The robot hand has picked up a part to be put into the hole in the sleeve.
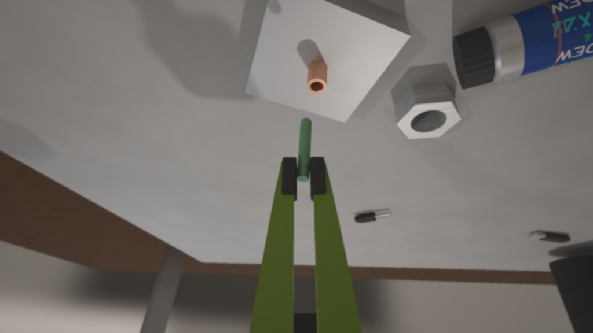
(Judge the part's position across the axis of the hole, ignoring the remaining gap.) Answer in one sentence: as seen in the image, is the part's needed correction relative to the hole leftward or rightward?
Its needed correction is rightward.
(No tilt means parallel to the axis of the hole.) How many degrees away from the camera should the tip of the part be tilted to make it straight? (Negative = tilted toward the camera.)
2°
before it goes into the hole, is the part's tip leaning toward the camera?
yes
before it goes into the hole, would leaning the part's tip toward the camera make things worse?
yes
